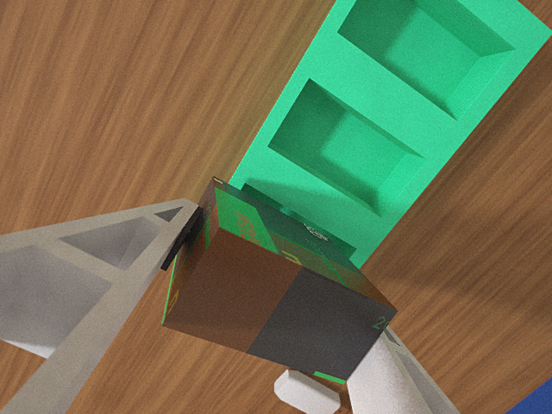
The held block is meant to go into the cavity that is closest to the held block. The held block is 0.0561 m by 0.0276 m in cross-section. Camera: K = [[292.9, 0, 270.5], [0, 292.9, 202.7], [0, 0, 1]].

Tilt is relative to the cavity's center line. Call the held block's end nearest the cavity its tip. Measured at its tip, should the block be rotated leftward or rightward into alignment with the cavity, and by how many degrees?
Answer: Rightward, 12°

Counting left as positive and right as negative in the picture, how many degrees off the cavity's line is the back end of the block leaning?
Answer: -12°

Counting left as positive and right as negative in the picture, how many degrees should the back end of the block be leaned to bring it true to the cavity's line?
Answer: 12°

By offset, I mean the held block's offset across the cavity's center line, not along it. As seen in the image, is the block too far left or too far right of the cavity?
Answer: Too far left

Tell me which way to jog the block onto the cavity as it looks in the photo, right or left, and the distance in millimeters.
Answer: Right, 11.7 millimeters

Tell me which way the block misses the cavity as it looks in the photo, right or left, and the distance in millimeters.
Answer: Left, 11.7 millimeters

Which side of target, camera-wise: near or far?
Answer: Near.
